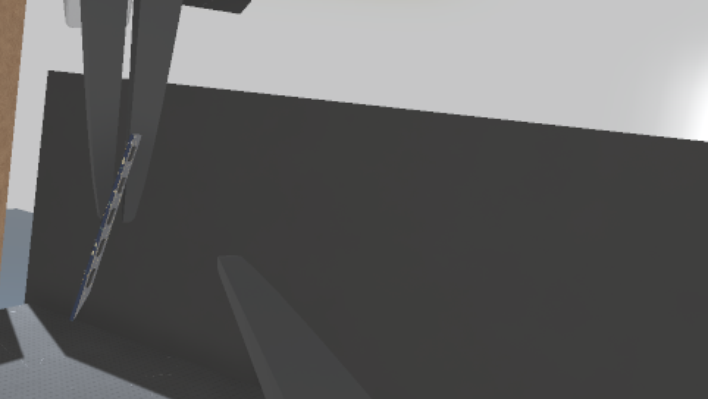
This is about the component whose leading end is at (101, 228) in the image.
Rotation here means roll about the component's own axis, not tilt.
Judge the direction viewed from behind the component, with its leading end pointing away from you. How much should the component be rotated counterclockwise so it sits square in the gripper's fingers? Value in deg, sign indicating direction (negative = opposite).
-11
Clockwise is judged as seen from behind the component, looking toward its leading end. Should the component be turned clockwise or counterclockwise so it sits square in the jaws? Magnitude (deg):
Clockwise, 11 deg
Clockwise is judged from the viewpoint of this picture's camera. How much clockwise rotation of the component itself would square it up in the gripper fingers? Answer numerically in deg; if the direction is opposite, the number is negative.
-11
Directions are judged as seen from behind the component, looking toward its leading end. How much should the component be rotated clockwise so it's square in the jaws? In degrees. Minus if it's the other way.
11
